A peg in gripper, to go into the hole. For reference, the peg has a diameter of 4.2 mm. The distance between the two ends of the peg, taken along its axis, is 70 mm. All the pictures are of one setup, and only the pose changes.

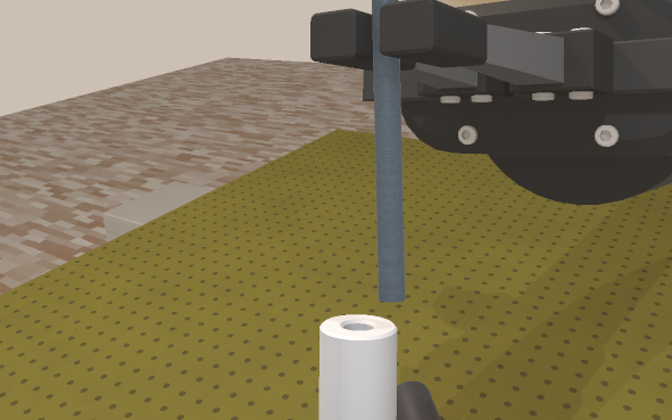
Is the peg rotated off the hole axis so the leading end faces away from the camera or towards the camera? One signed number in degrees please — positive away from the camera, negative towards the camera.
-1
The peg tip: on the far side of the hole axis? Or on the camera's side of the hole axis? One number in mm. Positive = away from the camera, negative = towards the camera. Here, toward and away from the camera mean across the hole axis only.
-0.6
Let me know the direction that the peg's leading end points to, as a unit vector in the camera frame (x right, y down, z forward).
[0.02, 1.00, -0.03]

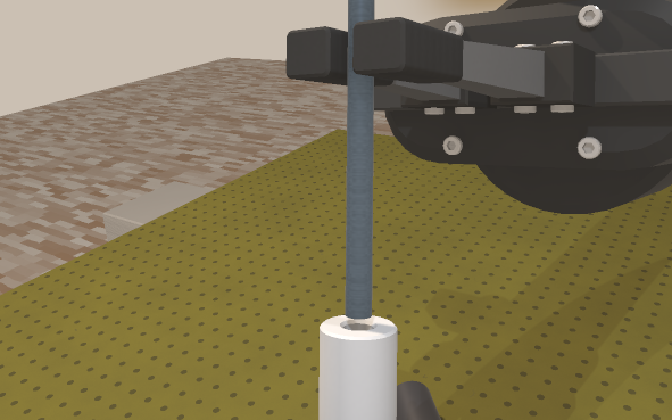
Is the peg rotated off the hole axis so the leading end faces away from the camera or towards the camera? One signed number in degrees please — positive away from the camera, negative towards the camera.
0
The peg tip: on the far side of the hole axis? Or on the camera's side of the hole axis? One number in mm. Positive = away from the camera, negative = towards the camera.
0.0
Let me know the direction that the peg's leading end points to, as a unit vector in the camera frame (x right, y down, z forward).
[-0.01, 1.00, -0.01]

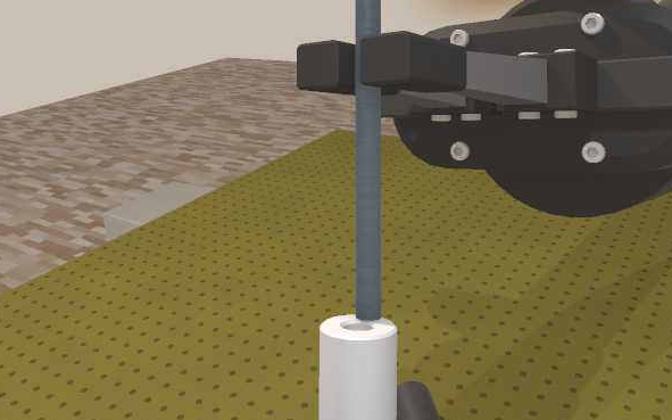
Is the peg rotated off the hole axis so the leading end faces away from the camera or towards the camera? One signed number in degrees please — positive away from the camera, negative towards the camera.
0
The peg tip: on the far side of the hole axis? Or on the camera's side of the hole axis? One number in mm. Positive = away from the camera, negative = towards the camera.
3.8
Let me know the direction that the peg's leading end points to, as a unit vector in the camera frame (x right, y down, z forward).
[0.00, 1.00, -0.02]

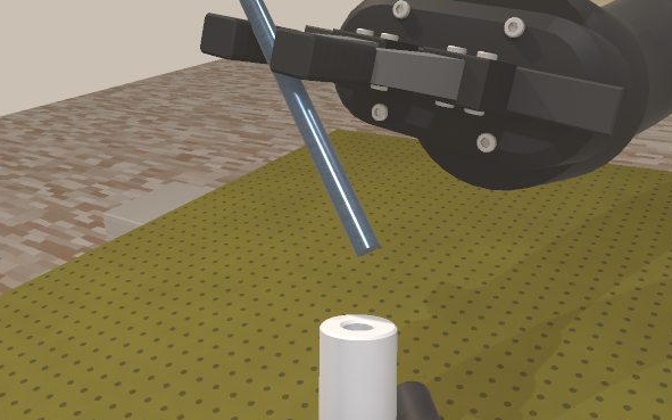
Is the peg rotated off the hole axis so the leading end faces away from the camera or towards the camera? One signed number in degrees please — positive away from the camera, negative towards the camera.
-23
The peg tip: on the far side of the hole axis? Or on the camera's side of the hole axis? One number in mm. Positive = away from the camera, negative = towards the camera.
1.8
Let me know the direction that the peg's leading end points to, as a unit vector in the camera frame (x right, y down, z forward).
[0.41, 0.83, -0.37]

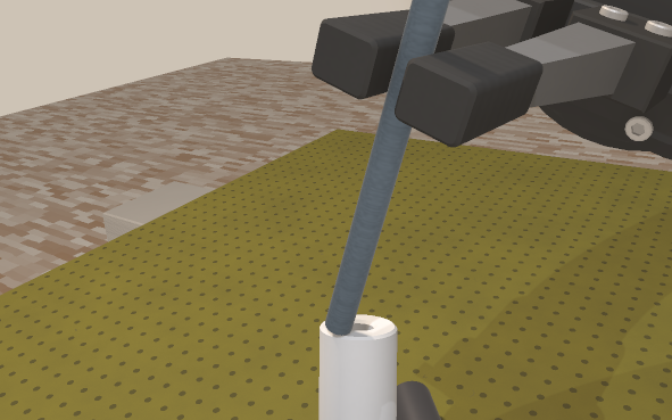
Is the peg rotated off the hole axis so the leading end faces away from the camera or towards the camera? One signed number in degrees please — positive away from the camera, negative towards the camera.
26
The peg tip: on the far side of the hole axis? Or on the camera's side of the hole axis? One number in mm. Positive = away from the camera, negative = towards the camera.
-3.9
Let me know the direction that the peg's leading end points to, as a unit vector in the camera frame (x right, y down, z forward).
[-0.21, 0.88, 0.42]

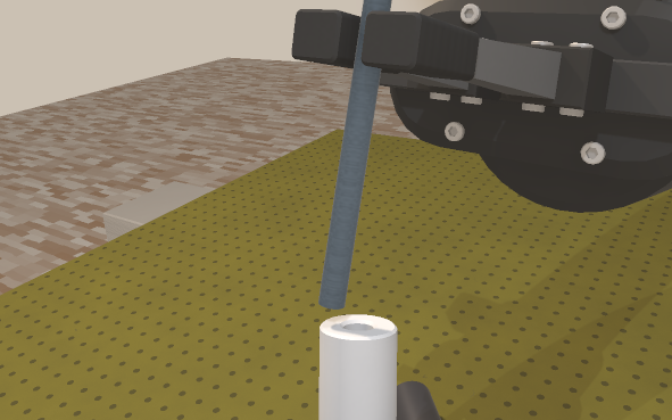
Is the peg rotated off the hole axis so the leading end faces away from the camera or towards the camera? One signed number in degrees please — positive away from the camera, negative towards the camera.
6
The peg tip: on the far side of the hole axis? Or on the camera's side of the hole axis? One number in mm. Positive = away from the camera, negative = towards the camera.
-0.2
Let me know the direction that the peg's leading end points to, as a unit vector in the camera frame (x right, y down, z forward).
[-0.15, 0.98, 0.09]

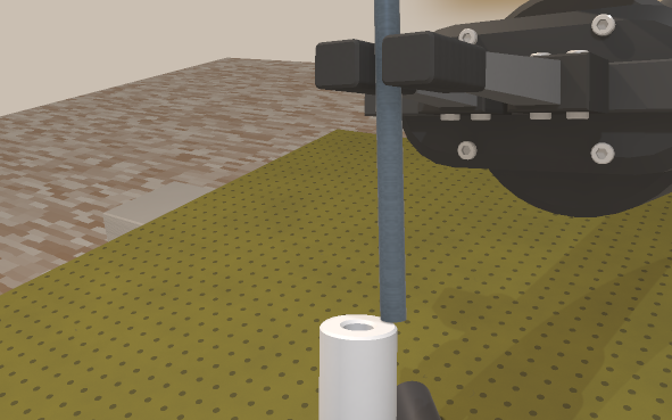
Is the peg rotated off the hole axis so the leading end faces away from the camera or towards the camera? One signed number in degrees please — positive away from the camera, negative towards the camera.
-1
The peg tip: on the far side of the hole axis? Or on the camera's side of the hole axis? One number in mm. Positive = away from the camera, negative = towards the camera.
3.0
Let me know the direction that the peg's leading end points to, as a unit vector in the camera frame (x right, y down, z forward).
[0.02, 1.00, -0.03]

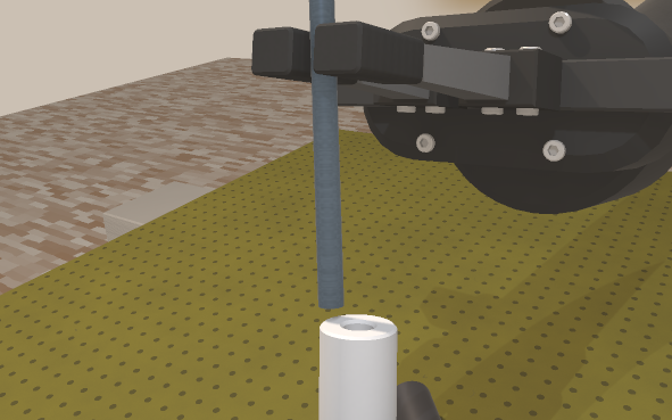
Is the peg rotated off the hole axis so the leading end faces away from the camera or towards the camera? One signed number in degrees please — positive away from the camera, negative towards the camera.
-1
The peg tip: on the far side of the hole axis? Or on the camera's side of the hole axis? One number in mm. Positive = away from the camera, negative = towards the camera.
3.1
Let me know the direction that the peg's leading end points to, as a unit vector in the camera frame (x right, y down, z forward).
[0.03, 1.00, -0.03]
